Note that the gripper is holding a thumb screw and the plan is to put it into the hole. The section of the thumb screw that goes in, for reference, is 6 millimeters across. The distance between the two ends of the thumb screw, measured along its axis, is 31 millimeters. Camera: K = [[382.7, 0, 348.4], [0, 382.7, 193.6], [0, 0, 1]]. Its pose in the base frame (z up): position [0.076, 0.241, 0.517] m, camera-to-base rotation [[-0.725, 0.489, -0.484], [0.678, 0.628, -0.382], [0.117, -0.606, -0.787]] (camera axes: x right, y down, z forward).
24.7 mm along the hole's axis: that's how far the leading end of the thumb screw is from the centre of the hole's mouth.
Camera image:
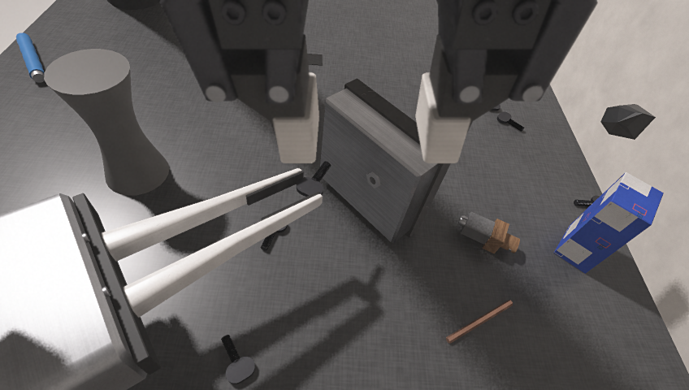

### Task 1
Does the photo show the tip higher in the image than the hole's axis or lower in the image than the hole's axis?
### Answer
higher
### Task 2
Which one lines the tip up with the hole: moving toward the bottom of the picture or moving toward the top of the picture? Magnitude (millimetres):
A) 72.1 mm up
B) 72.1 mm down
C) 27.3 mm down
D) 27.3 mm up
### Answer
C
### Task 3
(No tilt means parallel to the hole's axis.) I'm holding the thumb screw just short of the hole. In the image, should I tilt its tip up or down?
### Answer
Down
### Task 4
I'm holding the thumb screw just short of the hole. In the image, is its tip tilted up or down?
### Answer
Up
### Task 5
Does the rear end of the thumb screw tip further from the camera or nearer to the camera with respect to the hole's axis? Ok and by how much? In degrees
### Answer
9 degrees nearer
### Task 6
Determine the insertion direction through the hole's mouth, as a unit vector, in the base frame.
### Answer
[-1.00, 0.00, 0.00]
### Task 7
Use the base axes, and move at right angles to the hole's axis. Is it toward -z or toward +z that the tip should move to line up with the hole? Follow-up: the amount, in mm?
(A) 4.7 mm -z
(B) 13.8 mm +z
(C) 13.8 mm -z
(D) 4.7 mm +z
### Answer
C
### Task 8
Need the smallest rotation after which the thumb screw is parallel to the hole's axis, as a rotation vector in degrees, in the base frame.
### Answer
[0, -1, -21]
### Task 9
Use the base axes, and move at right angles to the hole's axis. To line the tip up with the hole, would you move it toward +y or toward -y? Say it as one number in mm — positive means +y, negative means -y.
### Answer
23.6
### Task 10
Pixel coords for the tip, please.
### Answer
[327, 164]
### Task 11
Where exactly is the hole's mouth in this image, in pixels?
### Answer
[372, 180]
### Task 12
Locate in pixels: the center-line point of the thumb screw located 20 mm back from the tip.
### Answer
[313, 183]
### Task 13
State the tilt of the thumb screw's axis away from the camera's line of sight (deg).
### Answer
53
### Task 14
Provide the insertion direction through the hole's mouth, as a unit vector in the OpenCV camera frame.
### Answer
[0.73, -0.49, 0.48]
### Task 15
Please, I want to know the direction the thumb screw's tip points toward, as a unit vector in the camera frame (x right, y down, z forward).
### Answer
[0.44, -0.69, 0.57]
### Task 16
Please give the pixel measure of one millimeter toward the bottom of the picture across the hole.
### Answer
1.4
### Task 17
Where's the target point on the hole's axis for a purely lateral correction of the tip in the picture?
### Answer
[348, 197]
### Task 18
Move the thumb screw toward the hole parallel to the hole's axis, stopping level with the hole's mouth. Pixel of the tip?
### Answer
[353, 148]
